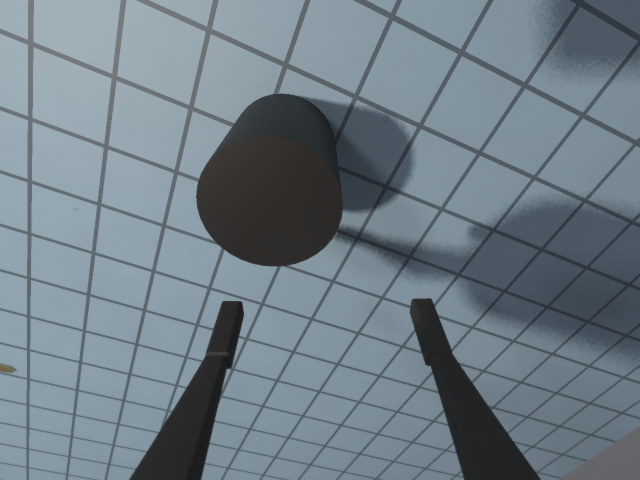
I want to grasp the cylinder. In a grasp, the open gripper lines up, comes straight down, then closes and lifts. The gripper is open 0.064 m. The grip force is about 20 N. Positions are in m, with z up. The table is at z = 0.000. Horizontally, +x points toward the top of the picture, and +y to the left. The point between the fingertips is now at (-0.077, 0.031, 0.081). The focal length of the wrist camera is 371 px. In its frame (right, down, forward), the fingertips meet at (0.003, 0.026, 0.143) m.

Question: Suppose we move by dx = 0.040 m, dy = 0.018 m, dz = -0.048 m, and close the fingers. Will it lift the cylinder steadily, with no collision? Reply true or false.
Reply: true

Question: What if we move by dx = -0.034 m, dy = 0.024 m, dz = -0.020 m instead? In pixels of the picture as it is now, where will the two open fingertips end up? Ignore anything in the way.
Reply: (208, 331) and (342, 329)

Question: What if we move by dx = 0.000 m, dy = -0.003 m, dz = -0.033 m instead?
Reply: (261, 257) and (401, 255)

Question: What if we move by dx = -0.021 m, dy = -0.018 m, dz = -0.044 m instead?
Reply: (297, 279) and (421, 277)

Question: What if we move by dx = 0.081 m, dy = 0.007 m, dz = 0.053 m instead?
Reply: (75, 146) and (510, 140)

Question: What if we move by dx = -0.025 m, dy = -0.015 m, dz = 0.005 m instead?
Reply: (285, 362) and (441, 359)

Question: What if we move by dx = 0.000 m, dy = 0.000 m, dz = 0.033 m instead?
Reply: (225, 380) and (432, 377)

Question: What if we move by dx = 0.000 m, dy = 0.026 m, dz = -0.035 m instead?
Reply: (199, 256) and (337, 254)

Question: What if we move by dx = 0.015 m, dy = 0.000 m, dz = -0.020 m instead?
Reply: (247, 246) and (404, 244)
